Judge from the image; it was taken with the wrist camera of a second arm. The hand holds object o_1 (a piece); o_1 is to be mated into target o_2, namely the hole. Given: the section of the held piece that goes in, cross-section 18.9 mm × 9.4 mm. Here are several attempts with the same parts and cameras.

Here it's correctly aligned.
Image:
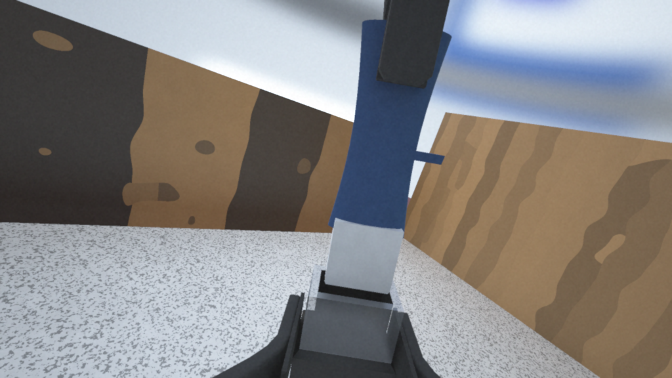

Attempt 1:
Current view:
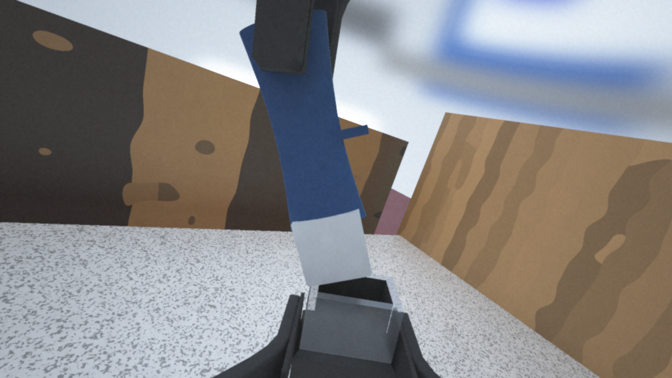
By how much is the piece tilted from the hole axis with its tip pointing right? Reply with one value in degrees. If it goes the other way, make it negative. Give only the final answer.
21
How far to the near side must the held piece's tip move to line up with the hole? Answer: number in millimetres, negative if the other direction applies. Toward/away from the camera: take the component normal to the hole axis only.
-1
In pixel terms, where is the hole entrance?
[354, 285]
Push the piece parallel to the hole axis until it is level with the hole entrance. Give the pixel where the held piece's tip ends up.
[337, 283]
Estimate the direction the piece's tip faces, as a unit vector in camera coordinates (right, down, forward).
[0.21, 0.96, 0.20]
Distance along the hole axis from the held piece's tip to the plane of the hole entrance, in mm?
3 mm

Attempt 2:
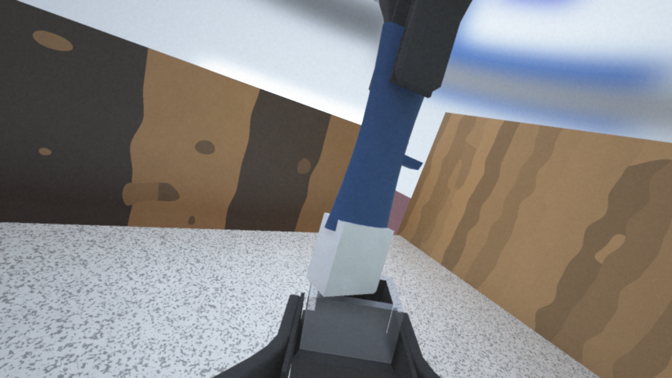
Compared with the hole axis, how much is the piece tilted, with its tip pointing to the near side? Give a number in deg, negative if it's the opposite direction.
10
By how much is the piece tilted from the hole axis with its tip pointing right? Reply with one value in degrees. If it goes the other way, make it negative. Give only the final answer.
-5
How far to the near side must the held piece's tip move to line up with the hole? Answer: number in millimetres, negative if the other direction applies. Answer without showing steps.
-6
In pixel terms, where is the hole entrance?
[354, 285]
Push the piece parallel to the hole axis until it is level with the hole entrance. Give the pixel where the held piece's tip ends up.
[339, 293]
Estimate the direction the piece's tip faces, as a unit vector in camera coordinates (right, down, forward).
[-0.28, 0.96, 0.04]
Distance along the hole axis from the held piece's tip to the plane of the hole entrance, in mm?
2 mm

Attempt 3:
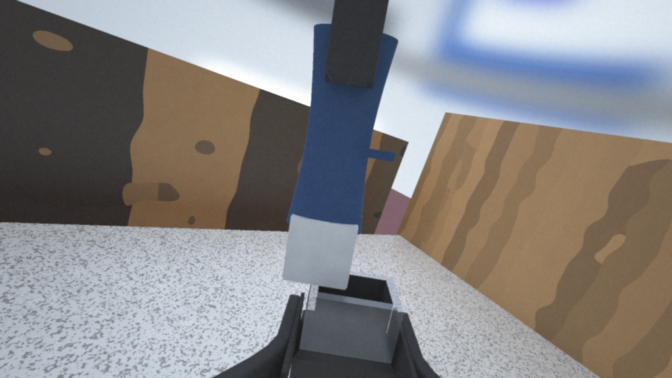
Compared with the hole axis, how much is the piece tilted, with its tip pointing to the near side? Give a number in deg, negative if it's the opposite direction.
2
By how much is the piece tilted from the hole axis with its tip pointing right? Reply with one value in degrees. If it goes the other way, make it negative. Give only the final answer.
0
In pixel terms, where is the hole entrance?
[354, 285]
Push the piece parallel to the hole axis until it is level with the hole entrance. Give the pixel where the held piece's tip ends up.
[315, 278]
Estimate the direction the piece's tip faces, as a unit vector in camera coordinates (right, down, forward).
[-0.17, 0.97, 0.17]
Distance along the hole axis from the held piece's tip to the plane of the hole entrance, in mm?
0 mm

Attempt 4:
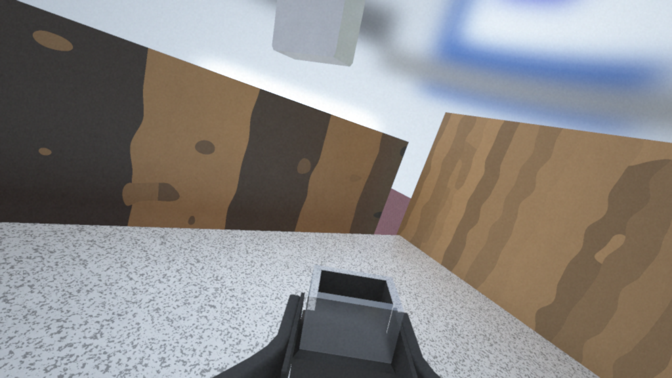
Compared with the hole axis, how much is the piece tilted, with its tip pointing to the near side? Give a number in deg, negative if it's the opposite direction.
-5
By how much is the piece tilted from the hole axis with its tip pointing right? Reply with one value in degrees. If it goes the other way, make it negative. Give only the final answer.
-2
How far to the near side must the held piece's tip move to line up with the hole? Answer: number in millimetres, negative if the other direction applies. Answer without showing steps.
1
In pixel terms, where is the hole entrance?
[354, 285]
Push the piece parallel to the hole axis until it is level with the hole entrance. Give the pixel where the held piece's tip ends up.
[282, 272]
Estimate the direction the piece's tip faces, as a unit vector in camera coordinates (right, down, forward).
[-0.20, 0.93, 0.29]
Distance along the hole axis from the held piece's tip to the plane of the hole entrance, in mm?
61 mm

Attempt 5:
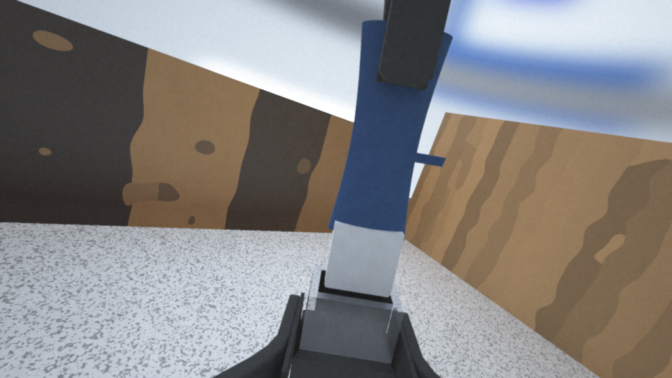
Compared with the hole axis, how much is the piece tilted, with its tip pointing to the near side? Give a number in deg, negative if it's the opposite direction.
0
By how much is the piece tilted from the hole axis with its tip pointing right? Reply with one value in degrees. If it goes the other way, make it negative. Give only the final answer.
0
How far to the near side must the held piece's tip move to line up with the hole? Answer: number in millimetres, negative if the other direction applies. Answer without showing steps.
-1
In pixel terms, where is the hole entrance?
[354, 285]
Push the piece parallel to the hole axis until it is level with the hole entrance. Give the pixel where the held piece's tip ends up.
[355, 287]
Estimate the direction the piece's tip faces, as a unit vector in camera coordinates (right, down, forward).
[-0.16, 0.96, 0.21]
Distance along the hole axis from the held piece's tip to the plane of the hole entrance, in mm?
1 mm
